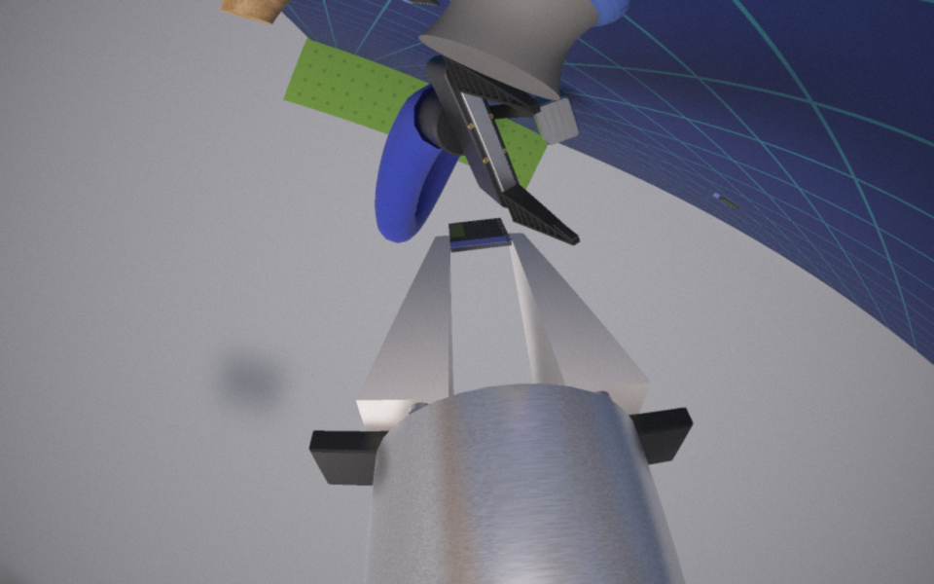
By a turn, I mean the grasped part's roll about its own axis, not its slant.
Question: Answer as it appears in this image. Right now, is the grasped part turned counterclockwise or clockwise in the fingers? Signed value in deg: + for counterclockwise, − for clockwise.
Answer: 4.0
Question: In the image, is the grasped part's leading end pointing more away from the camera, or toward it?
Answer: Away
